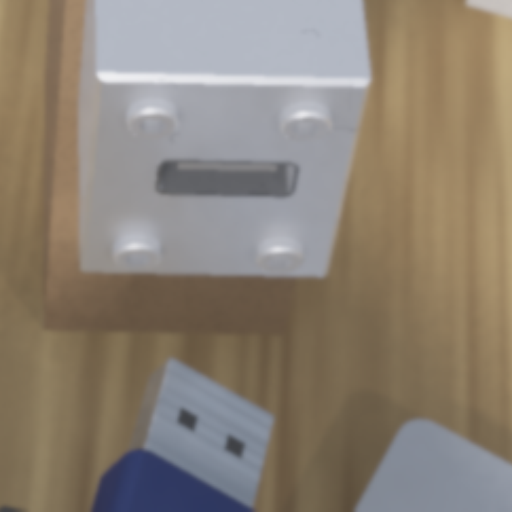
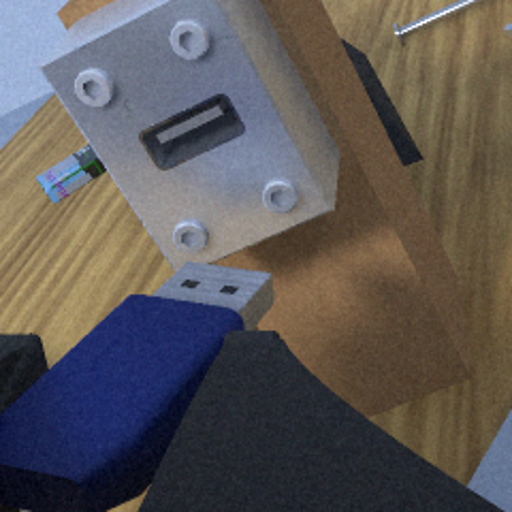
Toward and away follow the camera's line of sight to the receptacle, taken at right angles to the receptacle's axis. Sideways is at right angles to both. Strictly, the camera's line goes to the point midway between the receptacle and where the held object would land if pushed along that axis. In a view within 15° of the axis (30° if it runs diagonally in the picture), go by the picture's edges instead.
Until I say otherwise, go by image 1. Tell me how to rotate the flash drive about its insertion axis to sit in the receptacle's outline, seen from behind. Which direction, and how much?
Counterclockwise, 25 degrees
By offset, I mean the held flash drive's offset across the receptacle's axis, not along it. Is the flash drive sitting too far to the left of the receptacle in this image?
Yes
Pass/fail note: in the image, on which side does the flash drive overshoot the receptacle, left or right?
Left
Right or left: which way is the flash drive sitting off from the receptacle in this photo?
left
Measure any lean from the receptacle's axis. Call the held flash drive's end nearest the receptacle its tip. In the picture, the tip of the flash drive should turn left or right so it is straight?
left
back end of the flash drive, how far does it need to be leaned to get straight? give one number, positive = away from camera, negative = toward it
+10°
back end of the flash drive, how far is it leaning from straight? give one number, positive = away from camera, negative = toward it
-10°
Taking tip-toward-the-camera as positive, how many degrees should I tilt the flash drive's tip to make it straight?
10 degrees
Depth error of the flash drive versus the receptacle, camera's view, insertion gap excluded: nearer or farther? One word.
farther
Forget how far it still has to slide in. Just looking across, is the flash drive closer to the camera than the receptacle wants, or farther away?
farther away
